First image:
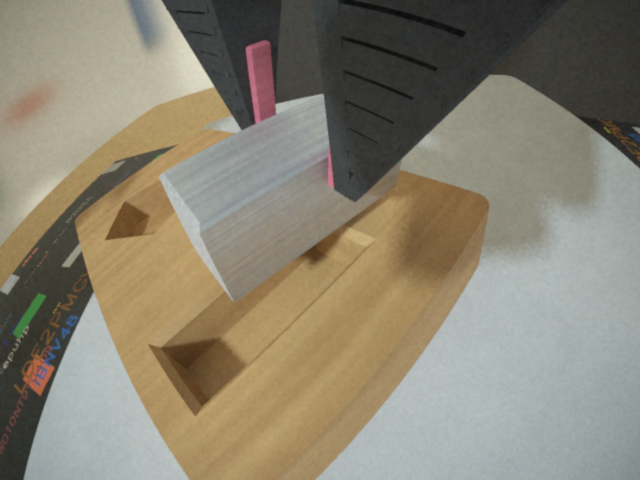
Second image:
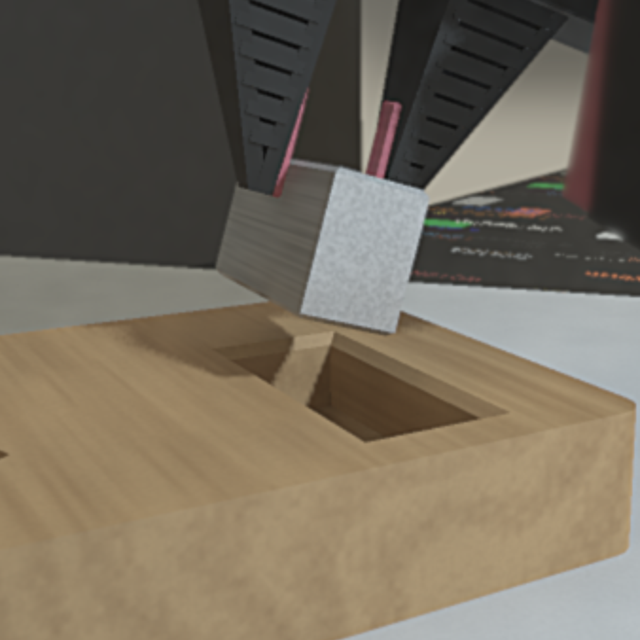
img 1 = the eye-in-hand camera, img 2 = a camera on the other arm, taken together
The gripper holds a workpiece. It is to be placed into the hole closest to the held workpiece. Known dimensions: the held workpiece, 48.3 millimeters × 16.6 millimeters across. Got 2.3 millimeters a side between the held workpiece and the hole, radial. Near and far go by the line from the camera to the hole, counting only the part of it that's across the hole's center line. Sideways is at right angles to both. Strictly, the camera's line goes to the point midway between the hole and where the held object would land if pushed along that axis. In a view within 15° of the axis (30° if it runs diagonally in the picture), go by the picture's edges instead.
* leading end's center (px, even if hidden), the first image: x=301, y=217
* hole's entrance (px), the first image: x=258, y=294
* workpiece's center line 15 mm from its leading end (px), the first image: x=298, y=169
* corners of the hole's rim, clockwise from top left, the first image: x=156, y=343, x=305, y=215, x=365, y=241, x=197, y=403
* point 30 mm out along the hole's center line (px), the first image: x=200, y=187
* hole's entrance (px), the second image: x=347, y=377
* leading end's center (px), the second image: x=295, y=302
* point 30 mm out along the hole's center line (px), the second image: x=345, y=197
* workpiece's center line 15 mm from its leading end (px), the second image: x=316, y=220
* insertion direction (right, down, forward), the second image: [0.00, 0.97, 0.23]
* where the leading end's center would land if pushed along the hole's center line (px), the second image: x=296, y=352
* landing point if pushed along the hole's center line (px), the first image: x=310, y=245
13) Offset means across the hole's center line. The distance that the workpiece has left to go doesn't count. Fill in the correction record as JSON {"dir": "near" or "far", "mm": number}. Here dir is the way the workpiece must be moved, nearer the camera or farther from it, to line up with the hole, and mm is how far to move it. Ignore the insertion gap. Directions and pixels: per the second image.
{"dir": "near", "mm": 16}
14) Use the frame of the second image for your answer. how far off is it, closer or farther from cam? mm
farther, 16 mm
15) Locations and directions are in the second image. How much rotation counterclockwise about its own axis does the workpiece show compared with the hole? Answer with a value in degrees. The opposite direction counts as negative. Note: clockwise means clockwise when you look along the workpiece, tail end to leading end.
-7
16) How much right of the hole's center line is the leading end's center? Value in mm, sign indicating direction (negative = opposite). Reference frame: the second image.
-9
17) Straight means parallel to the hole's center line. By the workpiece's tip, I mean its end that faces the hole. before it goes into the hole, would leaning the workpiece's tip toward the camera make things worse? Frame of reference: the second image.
yes
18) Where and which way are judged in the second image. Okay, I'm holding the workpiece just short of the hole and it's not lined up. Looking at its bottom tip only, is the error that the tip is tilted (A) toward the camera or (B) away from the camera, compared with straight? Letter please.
A
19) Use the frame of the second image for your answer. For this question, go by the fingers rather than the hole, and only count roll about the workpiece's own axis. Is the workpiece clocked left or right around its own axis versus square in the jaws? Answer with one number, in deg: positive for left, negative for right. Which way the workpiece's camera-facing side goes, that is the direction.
7
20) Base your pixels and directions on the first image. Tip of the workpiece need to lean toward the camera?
Yes
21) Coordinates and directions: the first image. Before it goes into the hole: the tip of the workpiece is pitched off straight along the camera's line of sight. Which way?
Away from the lens
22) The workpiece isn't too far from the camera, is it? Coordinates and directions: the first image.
Yes, it is.
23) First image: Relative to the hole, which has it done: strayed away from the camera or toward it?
away
